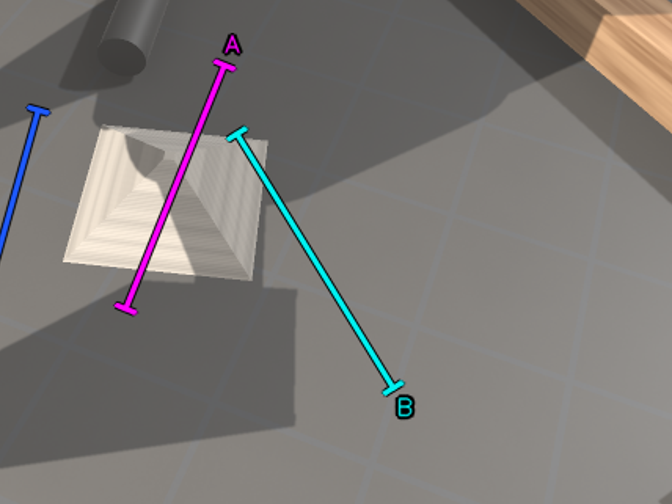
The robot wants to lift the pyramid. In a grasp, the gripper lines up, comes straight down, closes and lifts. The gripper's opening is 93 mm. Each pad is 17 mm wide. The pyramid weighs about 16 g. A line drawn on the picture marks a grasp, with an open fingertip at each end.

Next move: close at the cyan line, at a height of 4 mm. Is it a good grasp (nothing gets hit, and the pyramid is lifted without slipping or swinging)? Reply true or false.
false
